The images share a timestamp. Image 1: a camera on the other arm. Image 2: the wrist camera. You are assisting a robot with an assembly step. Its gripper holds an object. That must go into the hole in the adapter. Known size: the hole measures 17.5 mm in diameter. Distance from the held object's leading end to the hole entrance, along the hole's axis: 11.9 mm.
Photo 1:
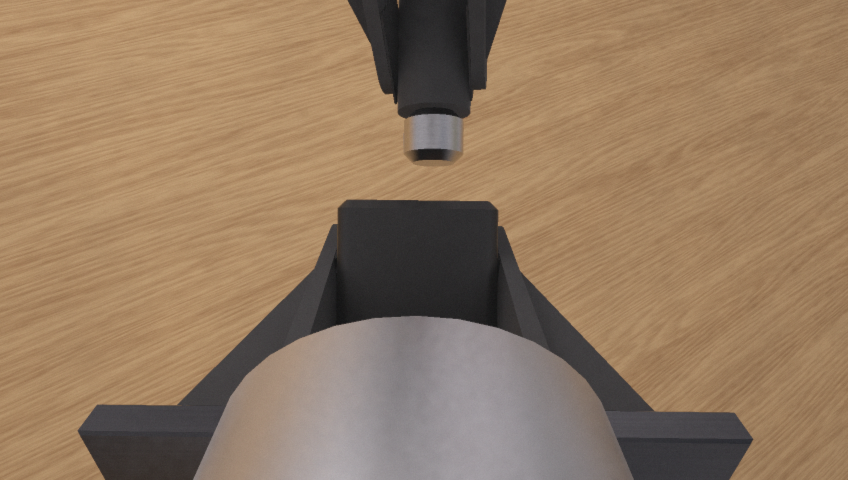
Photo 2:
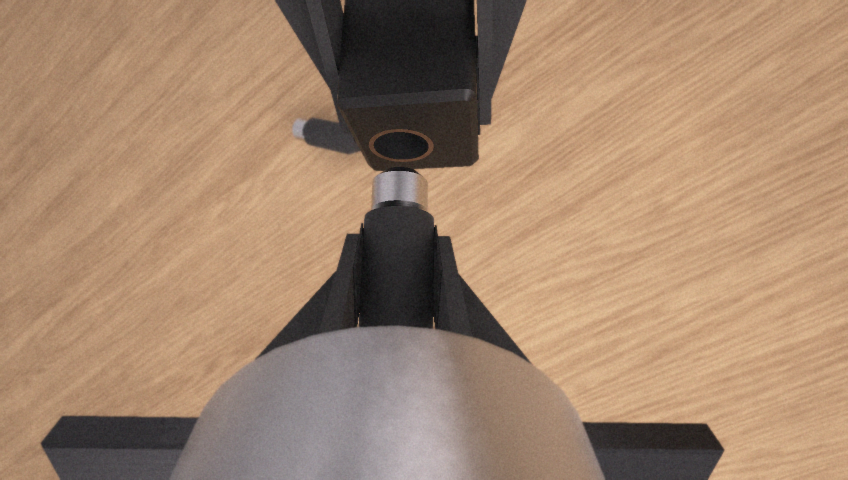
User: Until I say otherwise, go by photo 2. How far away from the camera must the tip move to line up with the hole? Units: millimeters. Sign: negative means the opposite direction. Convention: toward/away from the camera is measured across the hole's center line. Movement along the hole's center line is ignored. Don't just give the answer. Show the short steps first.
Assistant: Photo 2: tip at [400, 175], hole at [401, 146]
Photo 1: tip at [433, 163], hole at [434, 206]
Let g be the gap along the axis, d the offset away from photo 2's camera, and s the offset to the right in photo 2
s ≈ 0.0 mm
In photo 2 it looks 8.7 mm out along the axis: 0.87 g + 0.49 d = 8.7
In photo 1 it looks 12.1 mm out along the axis: 1.0 g - 0.07 d - 0.01 s = 12.1
Solving: g = 11.9 mm, d = -3.3 mm
So: 3.3
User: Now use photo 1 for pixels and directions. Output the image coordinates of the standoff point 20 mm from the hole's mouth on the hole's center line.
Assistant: [435, 137]
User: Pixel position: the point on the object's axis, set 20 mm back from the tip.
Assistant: [434, 91]
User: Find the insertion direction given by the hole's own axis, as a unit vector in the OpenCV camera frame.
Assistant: [-0.01, 1.00, 0.01]
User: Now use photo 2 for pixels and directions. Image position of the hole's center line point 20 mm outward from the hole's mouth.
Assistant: [399, 204]
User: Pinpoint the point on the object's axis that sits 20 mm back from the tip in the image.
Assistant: [398, 238]
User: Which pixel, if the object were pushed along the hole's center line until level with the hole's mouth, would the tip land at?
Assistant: [401, 140]
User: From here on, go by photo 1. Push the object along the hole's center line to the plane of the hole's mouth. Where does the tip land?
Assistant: [432, 205]
